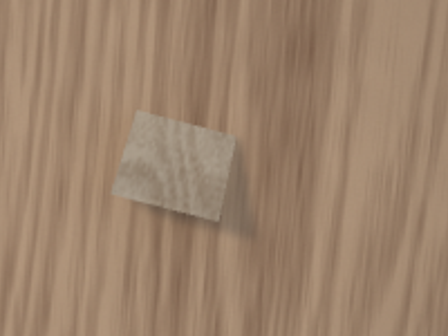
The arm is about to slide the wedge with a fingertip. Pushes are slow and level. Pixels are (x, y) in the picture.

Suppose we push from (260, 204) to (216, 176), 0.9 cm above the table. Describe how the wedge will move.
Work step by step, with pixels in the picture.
In the picture, it goes mostly left.
The center of mass is at (173, 175).
The push's line passes above the center of mass.
Pushing left, above the center of mass, turns it counterclockwise.
Answer: It slides, and turns counterclockwise by about 10° (seen from above).
